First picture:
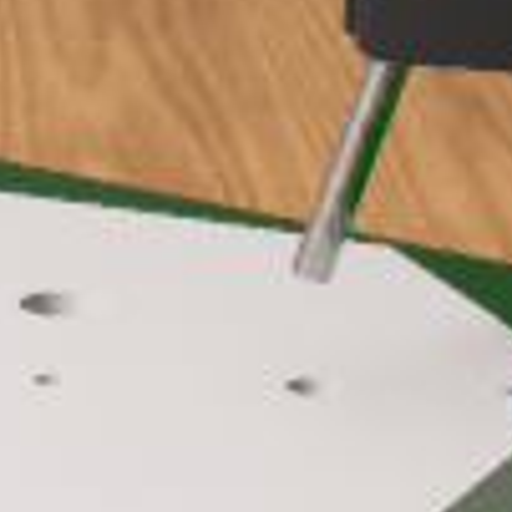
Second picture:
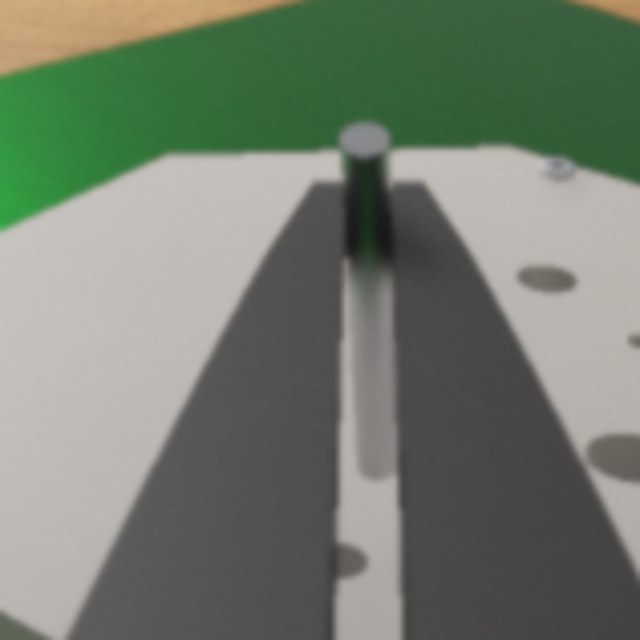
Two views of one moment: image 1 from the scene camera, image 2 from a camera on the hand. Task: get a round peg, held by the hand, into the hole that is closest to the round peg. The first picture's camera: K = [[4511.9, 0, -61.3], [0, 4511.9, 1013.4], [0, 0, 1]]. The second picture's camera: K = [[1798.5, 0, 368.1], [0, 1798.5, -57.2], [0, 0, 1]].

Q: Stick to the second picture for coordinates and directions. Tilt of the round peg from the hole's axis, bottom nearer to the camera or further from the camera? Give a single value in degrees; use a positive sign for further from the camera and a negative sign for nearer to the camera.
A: 17

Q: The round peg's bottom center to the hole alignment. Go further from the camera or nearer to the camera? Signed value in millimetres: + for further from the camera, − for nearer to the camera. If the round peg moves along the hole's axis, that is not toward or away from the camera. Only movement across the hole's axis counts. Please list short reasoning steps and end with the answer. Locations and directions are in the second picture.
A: The second picture: bottom at (377, 463), hole at (338, 560)
The first picture: bottom at (310, 274), hole at (313, 386)
Let g be the gap along the axis, d the offset away from the second picture's camera, and s the offset to the right in the second picture
s ≈ 3.4 mm
In the second picture it looks 9.5 mm out along the axis: 0.82 g + 0.58 d - 0.01 s = 9.5
In the first picture it looks -0.9 mm across the axis (right is positive): -0.98 d - 0.18 s = -0.9
Solving: g = 11.4 mm, d = 0.3 mm
Final answer: -0.3

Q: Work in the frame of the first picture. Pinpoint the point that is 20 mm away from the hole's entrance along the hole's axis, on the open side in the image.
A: (321, 204)

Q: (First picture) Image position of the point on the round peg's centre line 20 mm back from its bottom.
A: (375, 101)

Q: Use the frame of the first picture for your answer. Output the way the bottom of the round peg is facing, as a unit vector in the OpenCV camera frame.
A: [-0.31, 0.84, 0.45]

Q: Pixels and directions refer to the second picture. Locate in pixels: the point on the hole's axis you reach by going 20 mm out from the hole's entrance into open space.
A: (348, 387)

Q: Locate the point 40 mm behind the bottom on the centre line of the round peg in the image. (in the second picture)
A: (365, 160)

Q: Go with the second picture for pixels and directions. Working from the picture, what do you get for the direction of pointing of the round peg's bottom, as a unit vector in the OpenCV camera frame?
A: [0.03, 0.83, 0.55]

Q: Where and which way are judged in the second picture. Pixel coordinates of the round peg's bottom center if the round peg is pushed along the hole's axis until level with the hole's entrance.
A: (371, 561)

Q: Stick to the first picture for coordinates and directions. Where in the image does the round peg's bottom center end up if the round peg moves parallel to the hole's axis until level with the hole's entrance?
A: (305, 377)

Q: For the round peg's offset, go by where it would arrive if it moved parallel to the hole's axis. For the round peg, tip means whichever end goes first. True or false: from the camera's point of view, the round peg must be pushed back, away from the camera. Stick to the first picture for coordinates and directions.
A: False

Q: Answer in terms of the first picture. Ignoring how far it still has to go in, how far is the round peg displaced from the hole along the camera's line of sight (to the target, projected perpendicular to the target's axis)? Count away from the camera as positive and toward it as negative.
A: +3.3 mm
